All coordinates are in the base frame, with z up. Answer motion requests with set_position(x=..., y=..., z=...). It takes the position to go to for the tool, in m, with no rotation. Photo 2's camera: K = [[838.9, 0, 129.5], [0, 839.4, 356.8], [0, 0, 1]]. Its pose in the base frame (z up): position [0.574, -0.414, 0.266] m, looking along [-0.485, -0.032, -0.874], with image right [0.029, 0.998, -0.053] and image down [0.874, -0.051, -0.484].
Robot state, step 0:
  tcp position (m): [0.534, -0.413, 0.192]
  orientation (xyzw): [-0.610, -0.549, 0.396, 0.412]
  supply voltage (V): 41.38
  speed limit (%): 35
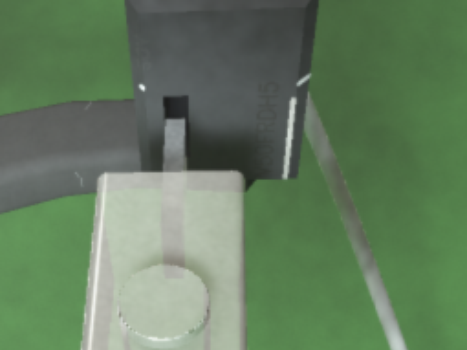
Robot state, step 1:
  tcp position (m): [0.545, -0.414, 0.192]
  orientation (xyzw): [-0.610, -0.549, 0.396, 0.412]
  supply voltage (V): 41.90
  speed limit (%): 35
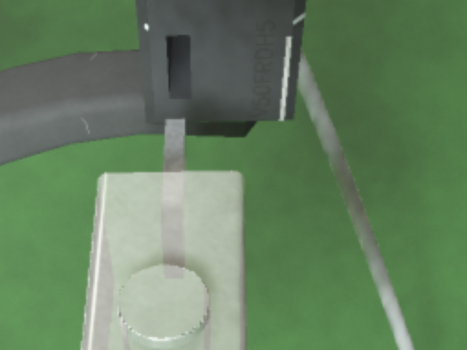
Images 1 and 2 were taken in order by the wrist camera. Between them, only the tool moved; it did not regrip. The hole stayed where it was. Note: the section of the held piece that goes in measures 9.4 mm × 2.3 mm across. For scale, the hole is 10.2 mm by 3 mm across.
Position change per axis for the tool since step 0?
[0.011, -0.001, 0.000]
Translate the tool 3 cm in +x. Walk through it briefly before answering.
Now at [0.545, -0.414, 0.192]
Move by [0.030, 0.000, 0.000]
x: 0.545 + 0.030 = 0.575
y: -0.414 + 0.000 = -0.414
z: 0.192 + 0.000 = 0.192
Final answer: set_position(x=0.575, y=-0.414, z=0.192)
